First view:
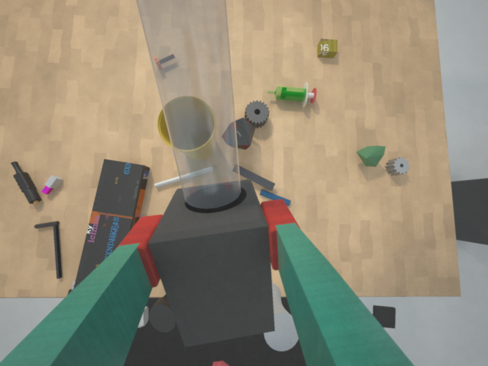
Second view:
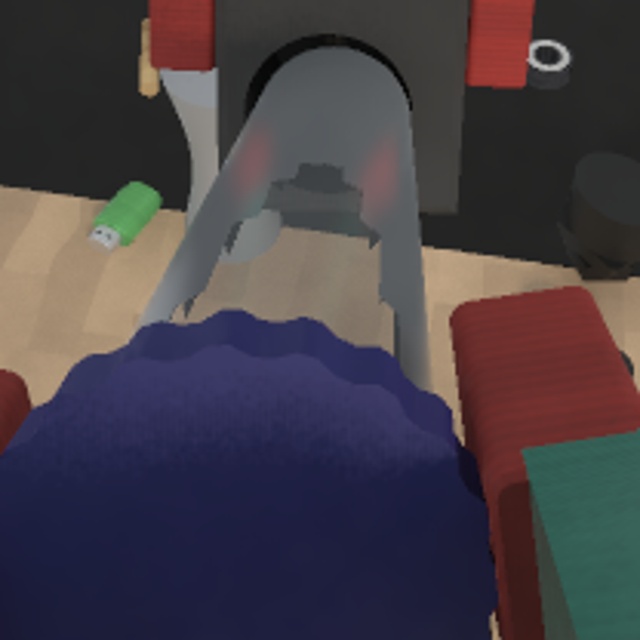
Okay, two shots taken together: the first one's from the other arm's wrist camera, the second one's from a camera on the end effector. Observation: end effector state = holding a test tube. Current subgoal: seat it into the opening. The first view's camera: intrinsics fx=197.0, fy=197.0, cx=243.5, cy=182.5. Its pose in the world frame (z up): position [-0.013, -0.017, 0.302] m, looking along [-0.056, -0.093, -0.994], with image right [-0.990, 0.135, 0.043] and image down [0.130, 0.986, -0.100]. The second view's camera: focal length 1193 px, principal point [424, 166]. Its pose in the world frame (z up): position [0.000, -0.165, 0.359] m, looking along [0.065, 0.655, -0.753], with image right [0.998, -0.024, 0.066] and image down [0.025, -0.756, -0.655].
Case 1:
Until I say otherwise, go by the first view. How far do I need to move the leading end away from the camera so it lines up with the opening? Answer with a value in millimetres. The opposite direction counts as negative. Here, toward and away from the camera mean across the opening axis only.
-0.6
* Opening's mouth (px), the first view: [216, 196]
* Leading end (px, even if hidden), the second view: [334, 121]
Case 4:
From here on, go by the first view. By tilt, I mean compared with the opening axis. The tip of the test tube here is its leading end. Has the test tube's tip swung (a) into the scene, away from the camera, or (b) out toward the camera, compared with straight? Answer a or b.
a
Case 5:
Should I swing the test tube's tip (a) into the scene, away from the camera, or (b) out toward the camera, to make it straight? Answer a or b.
b
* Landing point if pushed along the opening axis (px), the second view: [334, 118]
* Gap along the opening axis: 1.7 mm
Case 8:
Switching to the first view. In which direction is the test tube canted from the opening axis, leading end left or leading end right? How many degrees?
1 degree left
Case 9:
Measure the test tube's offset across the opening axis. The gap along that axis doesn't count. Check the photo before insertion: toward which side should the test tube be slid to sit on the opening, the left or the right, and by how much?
The right, 1.0 mm
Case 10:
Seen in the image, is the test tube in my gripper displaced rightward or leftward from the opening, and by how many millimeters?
Leftward, 1.0 mm
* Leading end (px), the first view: [213, 193]
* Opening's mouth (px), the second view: [328, 115]
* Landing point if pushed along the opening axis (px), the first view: [213, 196]
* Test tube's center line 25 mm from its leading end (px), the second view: [327, 156]
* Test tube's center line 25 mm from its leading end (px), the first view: [205, 142]
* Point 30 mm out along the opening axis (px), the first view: [205, 133]
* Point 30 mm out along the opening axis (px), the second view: [324, 179]
